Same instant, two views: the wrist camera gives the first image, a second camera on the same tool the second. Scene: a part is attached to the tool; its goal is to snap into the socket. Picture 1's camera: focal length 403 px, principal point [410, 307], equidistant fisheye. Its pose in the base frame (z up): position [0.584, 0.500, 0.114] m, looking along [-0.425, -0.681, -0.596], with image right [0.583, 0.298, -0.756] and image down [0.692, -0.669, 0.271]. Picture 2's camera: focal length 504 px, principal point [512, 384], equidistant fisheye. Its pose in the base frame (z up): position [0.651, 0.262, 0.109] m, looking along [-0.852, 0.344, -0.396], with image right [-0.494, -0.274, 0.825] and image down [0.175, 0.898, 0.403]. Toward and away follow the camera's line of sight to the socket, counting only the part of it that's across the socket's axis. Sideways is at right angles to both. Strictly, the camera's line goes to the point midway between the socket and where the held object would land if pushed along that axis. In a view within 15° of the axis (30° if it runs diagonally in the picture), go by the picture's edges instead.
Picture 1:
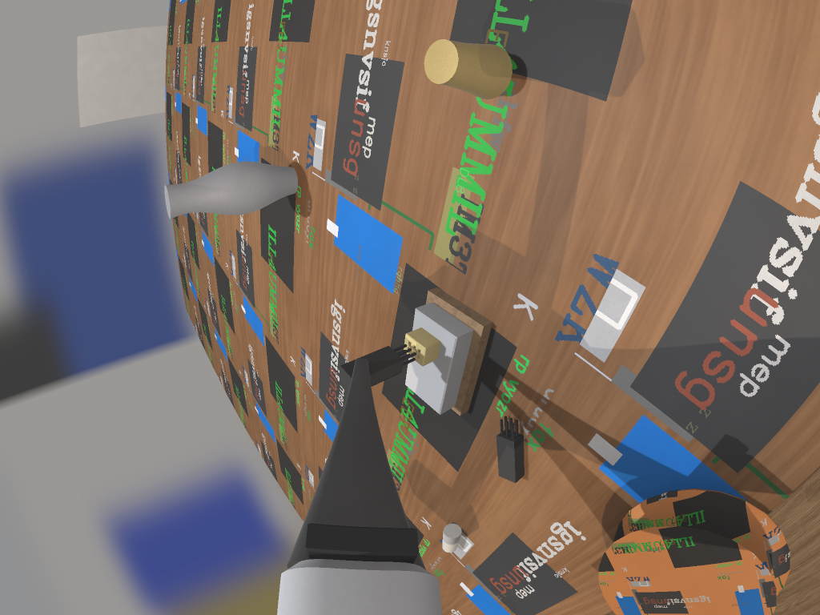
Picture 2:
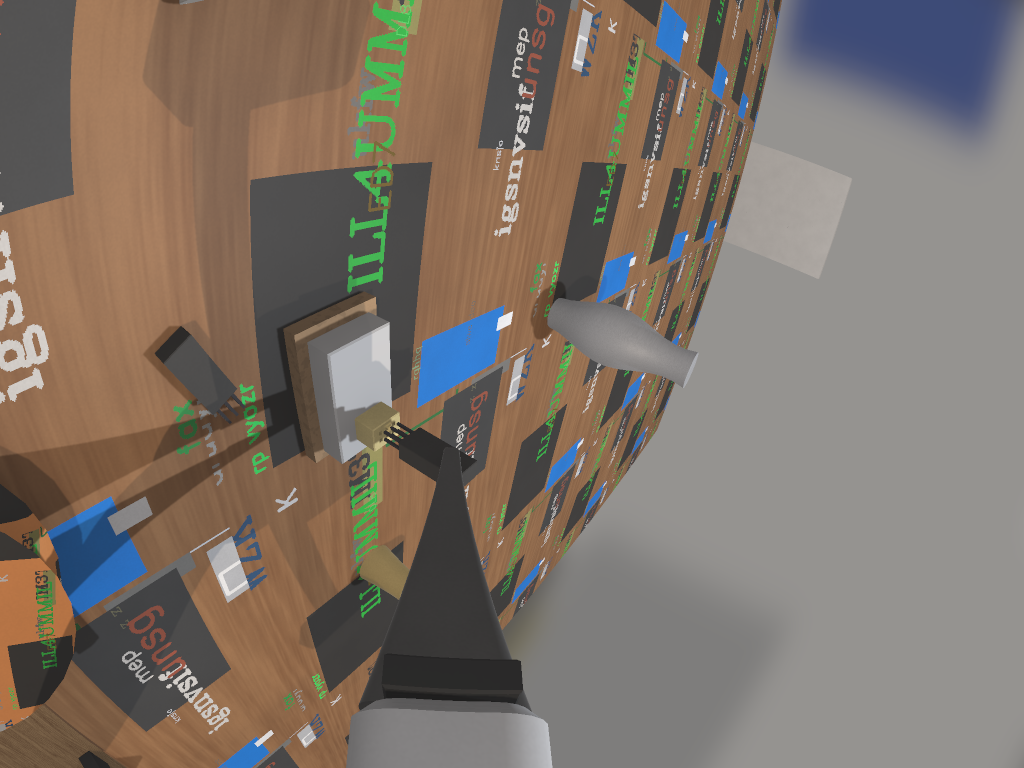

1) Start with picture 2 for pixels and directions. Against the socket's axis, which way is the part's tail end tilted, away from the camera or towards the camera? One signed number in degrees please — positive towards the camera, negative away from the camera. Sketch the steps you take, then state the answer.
If it were straight, the part would be seen about 57° from end-on
It's seen about 57° from end-on
Its tail end leans 57 - 57 = 0°
Answer: 0

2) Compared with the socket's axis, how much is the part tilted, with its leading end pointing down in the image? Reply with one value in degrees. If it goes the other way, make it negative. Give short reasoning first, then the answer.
Leading end at [391, 431]
30 mm back along its center line: [452, 468]
If it were straight, that would be at [452, 469]
The difference has a component of 0.4 px up in the image
At about 2.83 px/mm, that's 0.4 / 2.83 = 0.1 mm
Its tail end leans asin(0.1 / 30) = 0° that way
Answer: 0

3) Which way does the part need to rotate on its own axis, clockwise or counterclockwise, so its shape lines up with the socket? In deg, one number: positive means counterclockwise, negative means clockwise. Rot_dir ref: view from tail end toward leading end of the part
3
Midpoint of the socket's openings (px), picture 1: [413, 350]
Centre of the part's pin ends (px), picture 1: [410, 352]
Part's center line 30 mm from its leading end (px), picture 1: [358, 375]
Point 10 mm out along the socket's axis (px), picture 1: [397, 357]
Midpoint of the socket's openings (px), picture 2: [387, 432]
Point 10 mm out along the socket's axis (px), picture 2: [406, 444]
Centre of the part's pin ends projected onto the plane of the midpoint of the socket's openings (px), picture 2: [388, 429]
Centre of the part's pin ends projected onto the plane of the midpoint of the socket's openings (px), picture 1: [412, 351]
